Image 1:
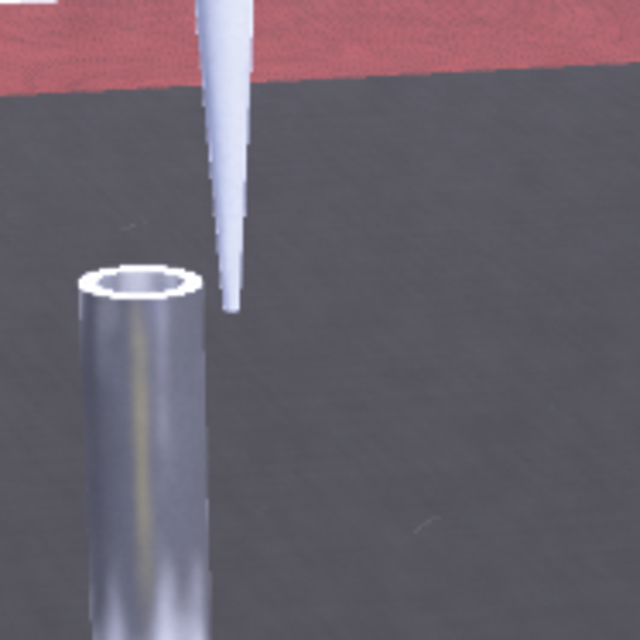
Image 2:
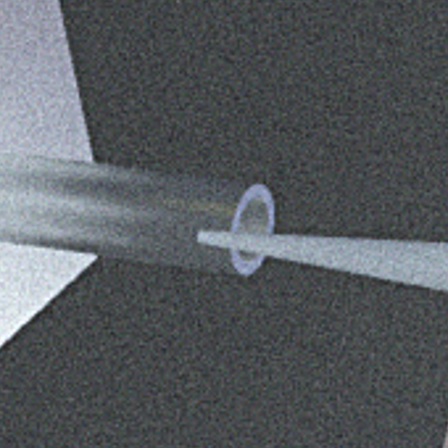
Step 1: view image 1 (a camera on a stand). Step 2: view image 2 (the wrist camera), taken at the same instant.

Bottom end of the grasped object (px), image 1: [231, 309]
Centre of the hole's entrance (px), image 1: [140, 282]
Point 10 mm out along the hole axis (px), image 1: [137, 183]
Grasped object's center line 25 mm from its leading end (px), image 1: [225, 51]
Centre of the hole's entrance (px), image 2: [253, 229]
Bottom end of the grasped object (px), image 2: [200, 236]
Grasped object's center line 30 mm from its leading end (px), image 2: [436, 265]
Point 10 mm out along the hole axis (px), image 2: [323, 238]
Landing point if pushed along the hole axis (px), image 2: [199, 236]
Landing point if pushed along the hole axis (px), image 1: [231, 310]
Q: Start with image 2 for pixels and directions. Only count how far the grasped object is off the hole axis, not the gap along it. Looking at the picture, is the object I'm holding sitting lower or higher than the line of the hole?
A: lower
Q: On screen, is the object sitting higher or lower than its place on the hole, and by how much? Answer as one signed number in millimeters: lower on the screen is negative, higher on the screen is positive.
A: -2 mm
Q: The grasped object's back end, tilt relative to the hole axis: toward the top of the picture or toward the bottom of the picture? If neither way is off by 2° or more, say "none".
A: none
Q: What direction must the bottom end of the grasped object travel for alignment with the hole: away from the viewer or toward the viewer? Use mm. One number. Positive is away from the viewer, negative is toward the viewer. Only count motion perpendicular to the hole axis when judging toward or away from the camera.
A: 14
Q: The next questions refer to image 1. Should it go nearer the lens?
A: No
